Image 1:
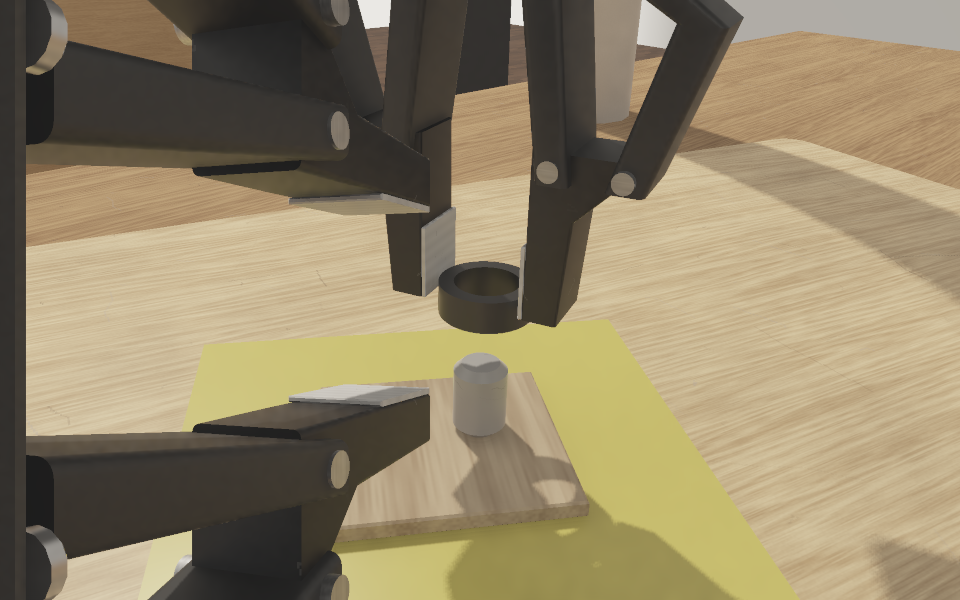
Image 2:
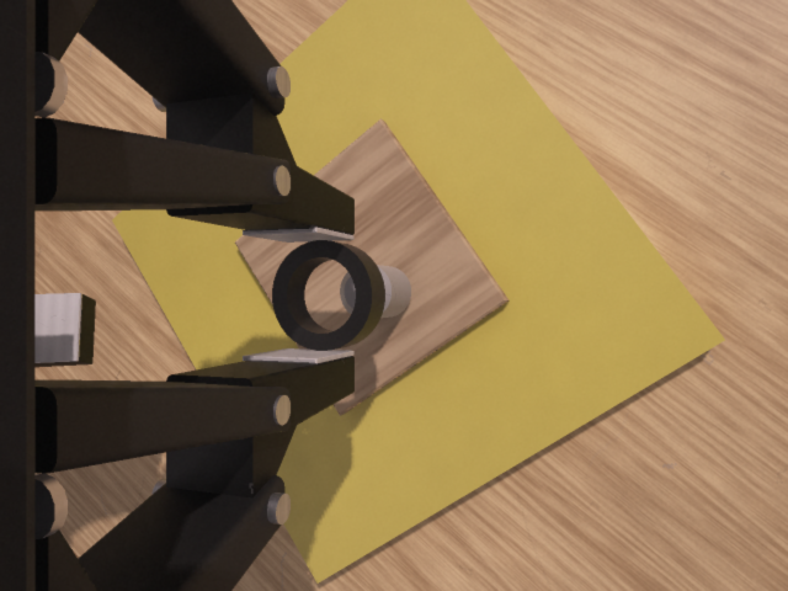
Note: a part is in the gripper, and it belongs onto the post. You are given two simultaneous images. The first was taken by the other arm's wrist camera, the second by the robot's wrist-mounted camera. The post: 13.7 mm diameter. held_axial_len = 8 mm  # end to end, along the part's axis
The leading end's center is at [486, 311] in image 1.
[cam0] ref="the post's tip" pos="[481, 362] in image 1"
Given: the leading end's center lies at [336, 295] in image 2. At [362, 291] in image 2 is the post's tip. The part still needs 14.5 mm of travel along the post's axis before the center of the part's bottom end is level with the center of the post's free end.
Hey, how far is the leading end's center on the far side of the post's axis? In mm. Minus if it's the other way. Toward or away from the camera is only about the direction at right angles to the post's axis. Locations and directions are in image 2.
0
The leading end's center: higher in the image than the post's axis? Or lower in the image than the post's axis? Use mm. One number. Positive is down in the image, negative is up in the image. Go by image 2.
1
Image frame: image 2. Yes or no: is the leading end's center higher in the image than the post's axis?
no
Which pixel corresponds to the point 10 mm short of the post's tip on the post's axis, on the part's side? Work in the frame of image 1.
[482, 326]
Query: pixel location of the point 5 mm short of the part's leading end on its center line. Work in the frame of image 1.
[486, 292]
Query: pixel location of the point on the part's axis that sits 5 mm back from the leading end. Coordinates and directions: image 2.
[326, 295]
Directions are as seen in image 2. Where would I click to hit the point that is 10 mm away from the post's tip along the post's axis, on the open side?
[345, 291]
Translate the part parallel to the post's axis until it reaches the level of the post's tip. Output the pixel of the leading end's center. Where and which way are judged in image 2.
[362, 295]
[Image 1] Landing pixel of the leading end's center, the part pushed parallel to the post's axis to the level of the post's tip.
[484, 363]
